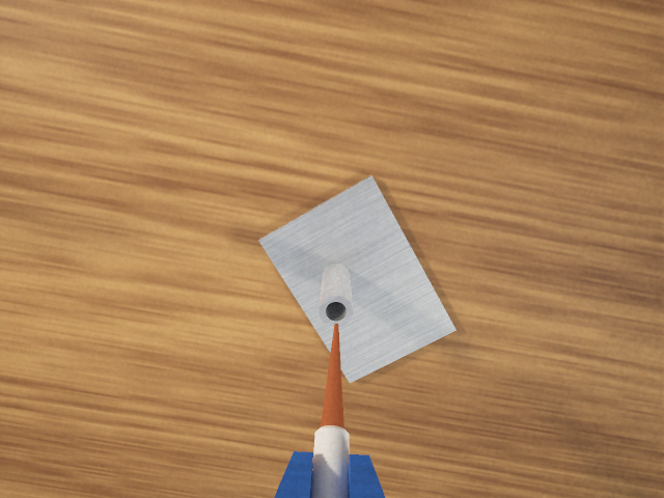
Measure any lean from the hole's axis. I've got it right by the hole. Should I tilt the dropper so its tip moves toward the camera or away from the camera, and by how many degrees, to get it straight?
Tip away from the camera, 32.4°
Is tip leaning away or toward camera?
toward
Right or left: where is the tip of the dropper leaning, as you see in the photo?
right
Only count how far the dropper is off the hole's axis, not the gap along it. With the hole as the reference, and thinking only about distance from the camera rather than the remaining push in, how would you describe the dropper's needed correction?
Further from the camera
